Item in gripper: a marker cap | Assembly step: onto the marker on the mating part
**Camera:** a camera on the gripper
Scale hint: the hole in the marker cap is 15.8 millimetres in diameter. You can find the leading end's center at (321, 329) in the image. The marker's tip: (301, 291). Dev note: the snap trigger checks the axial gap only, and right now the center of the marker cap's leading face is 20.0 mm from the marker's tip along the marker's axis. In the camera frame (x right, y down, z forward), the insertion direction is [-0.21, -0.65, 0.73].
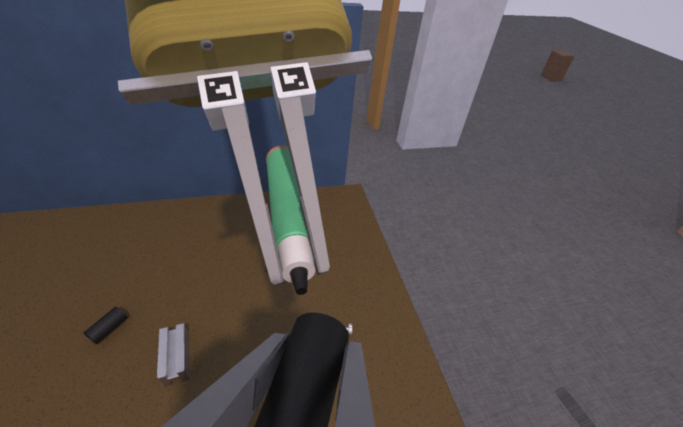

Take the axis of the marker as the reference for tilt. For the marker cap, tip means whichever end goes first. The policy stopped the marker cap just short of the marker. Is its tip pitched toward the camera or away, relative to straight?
Its tip is pitched away from the camera.
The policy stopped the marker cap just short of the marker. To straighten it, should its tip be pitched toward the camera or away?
Its tip should be pitched toward the camera.
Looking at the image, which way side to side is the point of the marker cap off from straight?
Right
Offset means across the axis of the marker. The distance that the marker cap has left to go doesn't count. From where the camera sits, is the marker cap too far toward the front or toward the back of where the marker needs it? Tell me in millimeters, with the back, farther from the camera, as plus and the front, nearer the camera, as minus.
-5 mm
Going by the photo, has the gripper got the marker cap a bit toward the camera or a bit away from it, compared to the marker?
A bit toward the camera, 5 mm.
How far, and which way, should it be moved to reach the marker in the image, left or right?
5 mm left
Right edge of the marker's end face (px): (307, 290)
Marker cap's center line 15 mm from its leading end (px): (308, 373)
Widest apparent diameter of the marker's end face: 12 px
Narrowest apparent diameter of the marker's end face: 7 px
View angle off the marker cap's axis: 58°
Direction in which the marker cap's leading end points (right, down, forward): [0.22, -0.59, 0.78]
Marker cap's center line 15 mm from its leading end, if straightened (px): (330, 374)
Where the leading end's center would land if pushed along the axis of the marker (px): (313, 281)
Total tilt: 25°
